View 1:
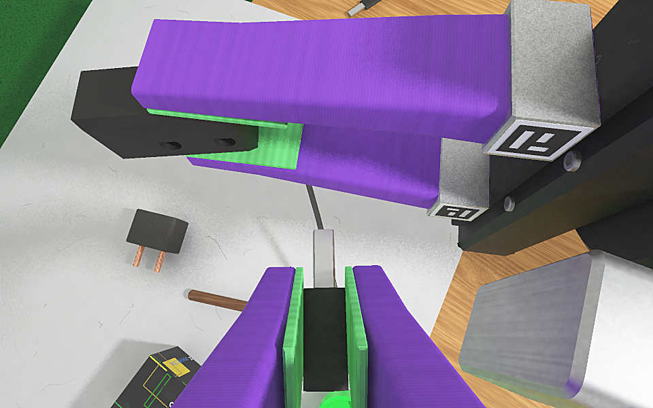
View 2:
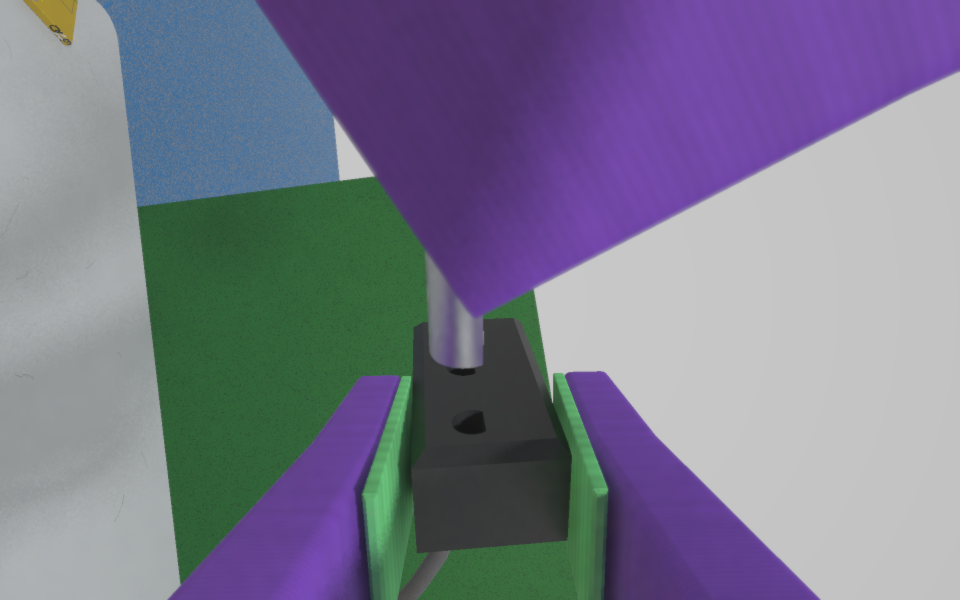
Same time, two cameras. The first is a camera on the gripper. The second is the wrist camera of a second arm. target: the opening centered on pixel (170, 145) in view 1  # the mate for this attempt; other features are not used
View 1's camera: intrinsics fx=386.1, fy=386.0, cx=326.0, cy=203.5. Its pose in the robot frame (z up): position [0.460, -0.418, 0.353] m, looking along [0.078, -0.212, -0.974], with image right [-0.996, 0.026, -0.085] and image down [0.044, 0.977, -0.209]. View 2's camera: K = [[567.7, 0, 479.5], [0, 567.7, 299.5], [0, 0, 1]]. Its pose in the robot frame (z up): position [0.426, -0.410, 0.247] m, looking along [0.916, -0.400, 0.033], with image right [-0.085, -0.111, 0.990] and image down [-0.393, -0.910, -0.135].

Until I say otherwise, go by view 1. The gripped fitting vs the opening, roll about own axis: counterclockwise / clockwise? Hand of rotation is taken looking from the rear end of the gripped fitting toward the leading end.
Clockwise

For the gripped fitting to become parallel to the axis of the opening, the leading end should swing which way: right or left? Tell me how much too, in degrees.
0°

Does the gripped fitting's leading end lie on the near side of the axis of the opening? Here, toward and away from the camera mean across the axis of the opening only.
Yes

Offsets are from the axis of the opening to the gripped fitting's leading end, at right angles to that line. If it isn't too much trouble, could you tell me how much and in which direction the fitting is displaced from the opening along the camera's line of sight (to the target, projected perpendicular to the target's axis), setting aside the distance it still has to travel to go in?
11.8 mm toward the camera
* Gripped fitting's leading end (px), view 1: [323, 230]
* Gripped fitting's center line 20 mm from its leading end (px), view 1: [324, 305]
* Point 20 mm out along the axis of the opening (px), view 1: [162, 207]
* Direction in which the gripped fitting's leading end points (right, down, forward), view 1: [-0.02, -0.95, 0.31]
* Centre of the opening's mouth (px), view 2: [463, 366]
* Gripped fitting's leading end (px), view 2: [463, 351]
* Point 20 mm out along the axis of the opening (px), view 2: [461, 262]
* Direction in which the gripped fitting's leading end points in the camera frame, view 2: [0.01, 0.92, 0.39]
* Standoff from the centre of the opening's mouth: 28.0 mm
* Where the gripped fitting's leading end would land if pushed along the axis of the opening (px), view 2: [468, 583]
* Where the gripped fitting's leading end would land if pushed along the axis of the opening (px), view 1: [322, 140]

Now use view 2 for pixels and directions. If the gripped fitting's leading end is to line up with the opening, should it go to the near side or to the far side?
Far side

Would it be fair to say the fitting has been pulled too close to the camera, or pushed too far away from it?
pulled
